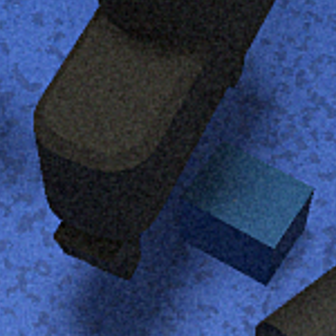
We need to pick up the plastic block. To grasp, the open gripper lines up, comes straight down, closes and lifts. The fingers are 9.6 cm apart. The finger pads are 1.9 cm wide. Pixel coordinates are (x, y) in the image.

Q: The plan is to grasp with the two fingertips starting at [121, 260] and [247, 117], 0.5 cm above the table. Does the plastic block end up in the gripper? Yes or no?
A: No
